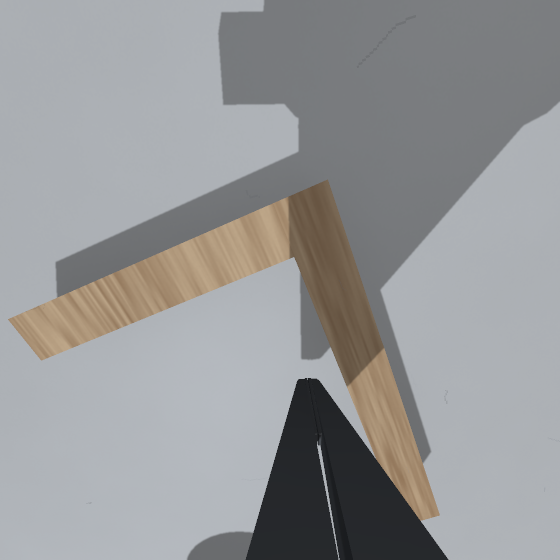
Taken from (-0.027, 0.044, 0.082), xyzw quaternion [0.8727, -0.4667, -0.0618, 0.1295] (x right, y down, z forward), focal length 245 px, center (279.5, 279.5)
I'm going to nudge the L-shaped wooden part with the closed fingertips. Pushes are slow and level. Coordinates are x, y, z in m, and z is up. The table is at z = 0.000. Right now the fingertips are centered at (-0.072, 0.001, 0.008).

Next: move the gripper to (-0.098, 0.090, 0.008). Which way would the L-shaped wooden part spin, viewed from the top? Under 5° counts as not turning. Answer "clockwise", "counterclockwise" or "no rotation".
clockwise
